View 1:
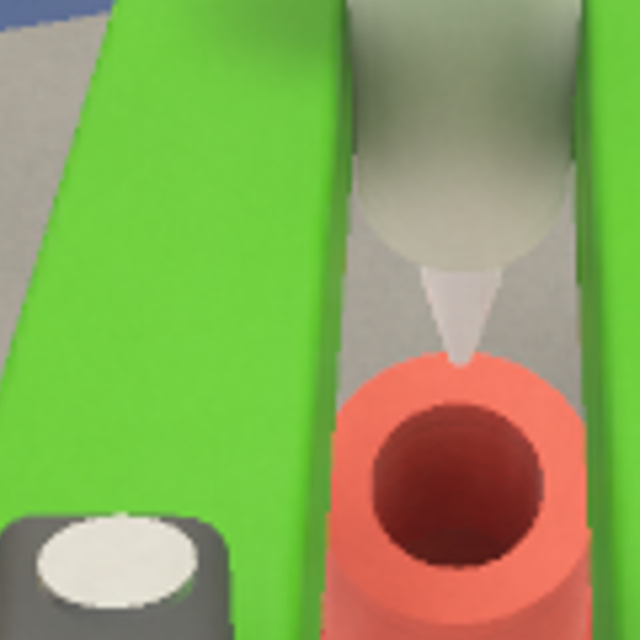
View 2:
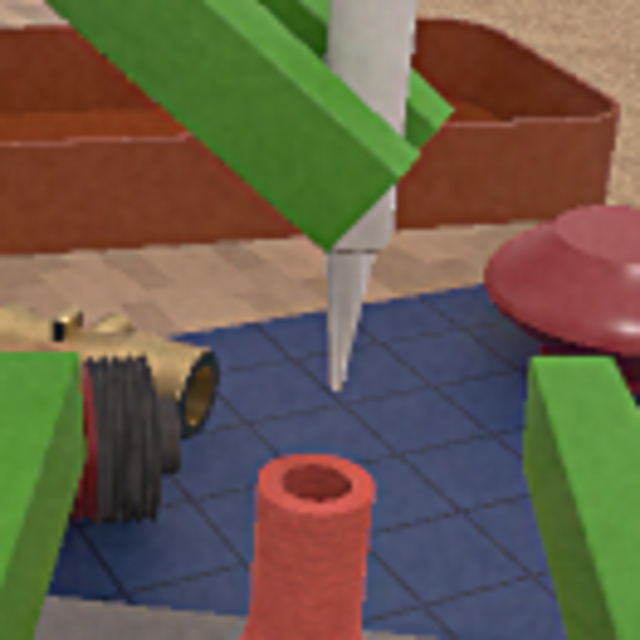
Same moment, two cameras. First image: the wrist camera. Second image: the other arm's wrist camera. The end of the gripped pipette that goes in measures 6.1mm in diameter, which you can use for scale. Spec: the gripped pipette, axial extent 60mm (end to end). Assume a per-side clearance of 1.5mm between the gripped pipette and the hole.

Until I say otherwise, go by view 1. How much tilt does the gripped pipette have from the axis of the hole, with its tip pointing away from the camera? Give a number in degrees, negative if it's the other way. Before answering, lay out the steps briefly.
If it were straight, the gripped pipette would be seen about 22° from end-on
It's seen about 23° from end-on
Its back end leans 23 - 22 = 1° farther from the camera, so its tip points closer to the camera
Answer: -1
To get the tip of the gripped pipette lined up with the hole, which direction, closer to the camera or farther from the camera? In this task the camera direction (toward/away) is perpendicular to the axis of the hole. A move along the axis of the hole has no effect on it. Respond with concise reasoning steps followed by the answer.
View 1: tip at (460, 354), hole at (456, 485)
View 2: tip at (336, 388), hole at (315, 483)
Let g be the gap along the axis, d the offset away from view 1's camera, and s the offset to the right in view 1
s ≈ 0.1 mm
In view 1 it looks 6.3 mm out along the axis: 0.34 g + 0.94 d = 6.3
In view 2 it looks 11.8 mm out along the axis: 0.86 g - 0.12 d - 0.5 s = 11.8
Solving: g = 14.0 mm, d = 1.6 mm
Answer: closer
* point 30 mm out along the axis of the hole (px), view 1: (459, 254)
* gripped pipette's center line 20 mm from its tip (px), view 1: (462, 180)
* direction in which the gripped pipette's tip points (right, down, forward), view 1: [0.00, 0.51, 0.86]
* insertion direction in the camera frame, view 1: [0.00, 0.50, 0.87]
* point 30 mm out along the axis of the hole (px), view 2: (333, 267)
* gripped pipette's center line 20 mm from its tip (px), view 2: (350, 239)
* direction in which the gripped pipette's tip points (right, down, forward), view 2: [-0.07, 0.90, 0.44]
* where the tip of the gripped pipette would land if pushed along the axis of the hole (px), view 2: (327, 486)
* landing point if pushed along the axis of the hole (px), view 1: (459, 455)
